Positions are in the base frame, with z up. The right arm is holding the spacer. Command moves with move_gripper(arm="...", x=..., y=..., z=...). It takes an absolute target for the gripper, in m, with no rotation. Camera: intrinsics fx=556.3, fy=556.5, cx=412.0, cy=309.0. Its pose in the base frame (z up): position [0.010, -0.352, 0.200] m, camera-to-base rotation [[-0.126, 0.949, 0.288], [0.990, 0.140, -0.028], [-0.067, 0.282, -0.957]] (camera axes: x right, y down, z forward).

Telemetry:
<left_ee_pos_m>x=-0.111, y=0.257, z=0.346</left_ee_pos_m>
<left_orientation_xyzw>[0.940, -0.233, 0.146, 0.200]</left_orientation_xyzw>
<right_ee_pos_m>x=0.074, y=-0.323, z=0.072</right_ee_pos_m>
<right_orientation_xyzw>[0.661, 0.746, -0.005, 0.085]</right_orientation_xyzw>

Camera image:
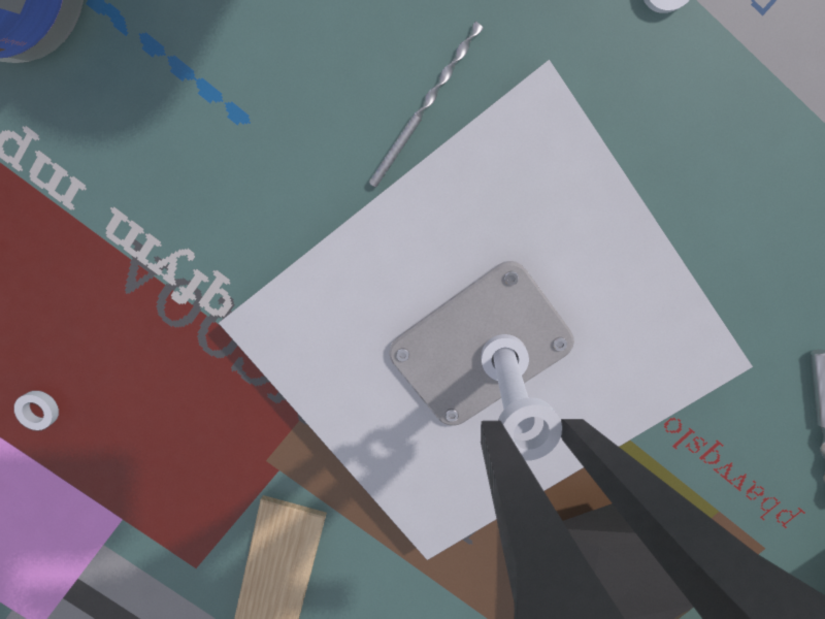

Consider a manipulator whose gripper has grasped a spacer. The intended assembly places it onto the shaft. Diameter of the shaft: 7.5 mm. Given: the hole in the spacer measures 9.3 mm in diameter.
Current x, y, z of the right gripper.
x=0.074, y=-0.323, z=0.072
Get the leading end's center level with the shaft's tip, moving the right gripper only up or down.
move_gripper(arm="right", x=0.074, y=-0.323, z=0.068)
